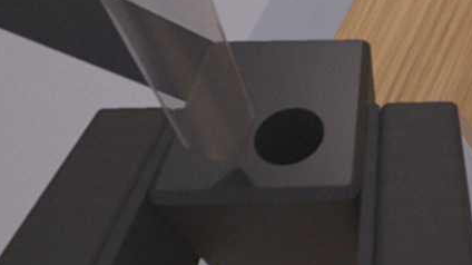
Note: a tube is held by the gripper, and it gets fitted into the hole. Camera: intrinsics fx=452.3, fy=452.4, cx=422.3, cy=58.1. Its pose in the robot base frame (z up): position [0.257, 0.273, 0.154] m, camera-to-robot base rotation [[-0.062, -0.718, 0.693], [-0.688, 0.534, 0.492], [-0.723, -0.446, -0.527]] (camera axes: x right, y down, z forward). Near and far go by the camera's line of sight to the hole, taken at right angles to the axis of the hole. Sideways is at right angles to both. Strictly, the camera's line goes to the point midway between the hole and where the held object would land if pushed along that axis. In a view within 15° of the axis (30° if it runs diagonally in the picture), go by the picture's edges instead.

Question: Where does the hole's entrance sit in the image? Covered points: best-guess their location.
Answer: (289, 135)
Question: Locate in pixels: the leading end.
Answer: (234, 161)
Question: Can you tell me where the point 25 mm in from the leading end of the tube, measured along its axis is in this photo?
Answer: (170, 21)
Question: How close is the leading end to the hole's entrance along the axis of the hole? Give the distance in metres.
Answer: 0.002 m
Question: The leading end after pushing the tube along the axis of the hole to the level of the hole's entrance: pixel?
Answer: (237, 167)
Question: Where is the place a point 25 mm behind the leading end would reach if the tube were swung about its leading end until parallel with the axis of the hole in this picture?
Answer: (164, 29)
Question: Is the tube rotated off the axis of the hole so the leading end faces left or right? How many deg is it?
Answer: left, 2°
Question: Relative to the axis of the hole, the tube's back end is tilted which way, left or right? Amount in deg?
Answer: right, 2°
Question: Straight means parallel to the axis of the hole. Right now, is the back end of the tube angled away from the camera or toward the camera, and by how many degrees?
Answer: Away from the camera, 2 degrees
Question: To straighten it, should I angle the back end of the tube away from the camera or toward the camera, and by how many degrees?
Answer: Toward the camera, 2 degrees
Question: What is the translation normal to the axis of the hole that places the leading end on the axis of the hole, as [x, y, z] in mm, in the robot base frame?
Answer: [5.2, -4.5, -4.9]
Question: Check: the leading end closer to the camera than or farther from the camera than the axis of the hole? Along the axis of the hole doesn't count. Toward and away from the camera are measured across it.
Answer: closer
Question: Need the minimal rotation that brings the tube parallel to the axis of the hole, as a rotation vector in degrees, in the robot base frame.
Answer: [-1, -2, -2]
